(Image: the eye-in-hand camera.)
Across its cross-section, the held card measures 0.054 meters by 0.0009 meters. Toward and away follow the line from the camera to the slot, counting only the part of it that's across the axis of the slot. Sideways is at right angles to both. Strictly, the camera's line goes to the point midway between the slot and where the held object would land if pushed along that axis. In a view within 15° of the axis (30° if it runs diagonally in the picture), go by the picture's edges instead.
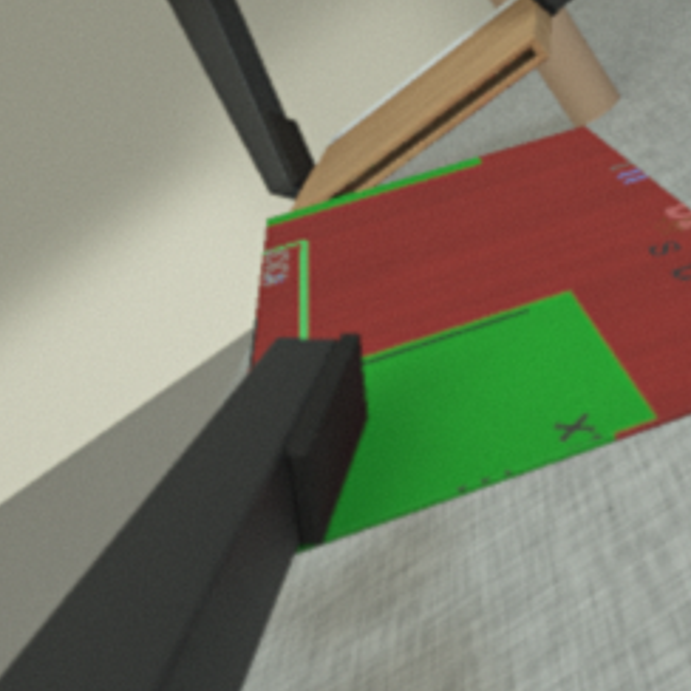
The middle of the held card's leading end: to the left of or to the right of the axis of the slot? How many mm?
5 mm right
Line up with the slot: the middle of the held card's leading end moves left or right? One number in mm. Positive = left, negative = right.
+5
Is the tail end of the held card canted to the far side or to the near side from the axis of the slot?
near side
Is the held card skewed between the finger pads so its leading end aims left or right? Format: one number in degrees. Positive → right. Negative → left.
-15
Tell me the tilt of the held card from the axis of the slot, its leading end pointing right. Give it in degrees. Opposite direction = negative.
-11
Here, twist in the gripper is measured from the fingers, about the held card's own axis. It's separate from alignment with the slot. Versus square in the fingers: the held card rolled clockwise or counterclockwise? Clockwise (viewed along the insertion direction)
counterclockwise
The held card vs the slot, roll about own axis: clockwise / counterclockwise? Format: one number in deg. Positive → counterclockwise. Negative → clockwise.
-25
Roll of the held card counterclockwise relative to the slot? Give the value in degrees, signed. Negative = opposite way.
-25
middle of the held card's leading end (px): [430, 172]
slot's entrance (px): [408, 146]
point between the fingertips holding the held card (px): [561, 379]
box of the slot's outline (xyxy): [294, 49, 534, 231]
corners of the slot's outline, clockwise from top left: [294, 224], [528, 49], [534, 58], [301, 231]
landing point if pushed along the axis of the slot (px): [437, 152]
